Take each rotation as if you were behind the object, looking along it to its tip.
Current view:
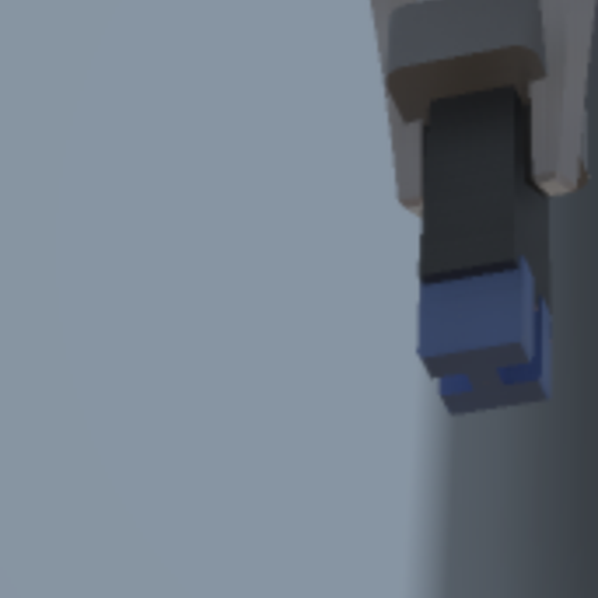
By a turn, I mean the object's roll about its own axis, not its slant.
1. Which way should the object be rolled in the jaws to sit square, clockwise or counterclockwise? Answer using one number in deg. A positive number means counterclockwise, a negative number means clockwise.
-8
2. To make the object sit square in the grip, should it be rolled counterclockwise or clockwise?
Clockwise
